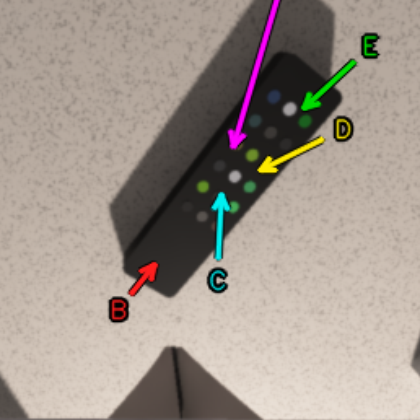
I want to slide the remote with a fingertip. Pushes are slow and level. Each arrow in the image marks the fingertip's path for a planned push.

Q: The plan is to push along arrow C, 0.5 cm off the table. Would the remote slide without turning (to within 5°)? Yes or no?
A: No
